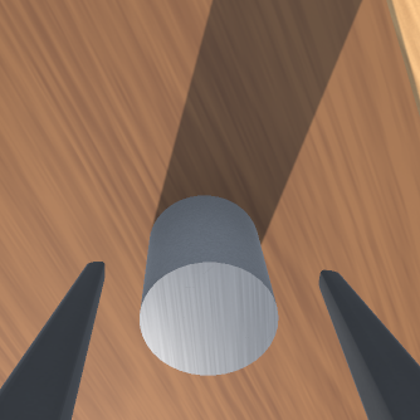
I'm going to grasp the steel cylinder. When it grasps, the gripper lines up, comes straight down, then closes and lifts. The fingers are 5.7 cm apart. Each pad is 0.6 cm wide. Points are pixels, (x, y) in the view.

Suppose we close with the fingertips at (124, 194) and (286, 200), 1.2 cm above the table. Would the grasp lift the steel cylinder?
No
